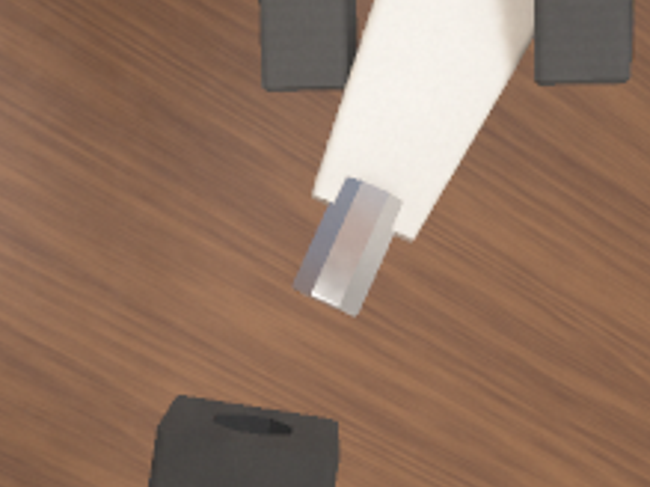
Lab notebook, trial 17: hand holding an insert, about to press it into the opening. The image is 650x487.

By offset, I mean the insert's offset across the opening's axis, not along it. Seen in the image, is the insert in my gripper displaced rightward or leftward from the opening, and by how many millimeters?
Rightward, 5.0 mm
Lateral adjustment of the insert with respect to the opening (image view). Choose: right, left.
Left
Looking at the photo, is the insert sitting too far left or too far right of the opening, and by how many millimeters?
Too far right, 5.0 mm
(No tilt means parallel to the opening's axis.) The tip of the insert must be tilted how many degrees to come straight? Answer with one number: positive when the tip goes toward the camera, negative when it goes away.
-8°
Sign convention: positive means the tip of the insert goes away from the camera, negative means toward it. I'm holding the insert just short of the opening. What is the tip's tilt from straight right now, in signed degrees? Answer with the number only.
-8
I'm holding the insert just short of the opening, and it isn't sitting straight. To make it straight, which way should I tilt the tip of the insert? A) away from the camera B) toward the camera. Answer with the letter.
A
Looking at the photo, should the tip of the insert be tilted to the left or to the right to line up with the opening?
To the right.
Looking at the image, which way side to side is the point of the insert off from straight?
Left
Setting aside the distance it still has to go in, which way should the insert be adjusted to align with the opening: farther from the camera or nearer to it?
Nearer
